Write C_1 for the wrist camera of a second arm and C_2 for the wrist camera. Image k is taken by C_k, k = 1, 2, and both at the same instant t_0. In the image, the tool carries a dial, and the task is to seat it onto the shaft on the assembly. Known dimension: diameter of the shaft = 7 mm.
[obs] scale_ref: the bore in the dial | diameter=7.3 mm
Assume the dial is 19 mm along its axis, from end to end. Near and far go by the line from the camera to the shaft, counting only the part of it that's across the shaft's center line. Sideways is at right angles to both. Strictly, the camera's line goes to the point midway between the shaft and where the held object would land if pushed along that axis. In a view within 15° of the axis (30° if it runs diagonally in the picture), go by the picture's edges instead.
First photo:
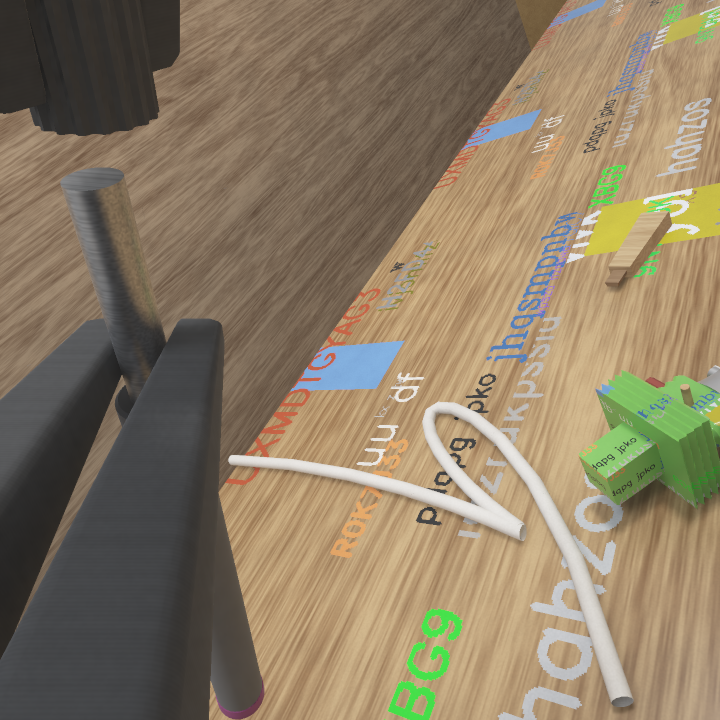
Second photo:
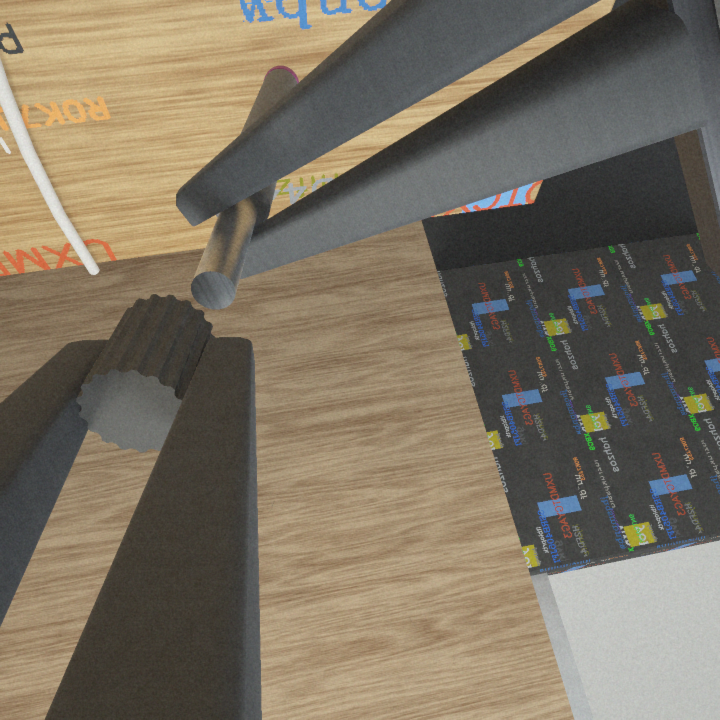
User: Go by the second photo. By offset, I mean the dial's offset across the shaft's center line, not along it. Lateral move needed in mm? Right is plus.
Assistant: 4.0 mm
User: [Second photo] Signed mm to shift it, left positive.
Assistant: -4.0 mm
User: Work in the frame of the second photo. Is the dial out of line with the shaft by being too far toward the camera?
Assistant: No
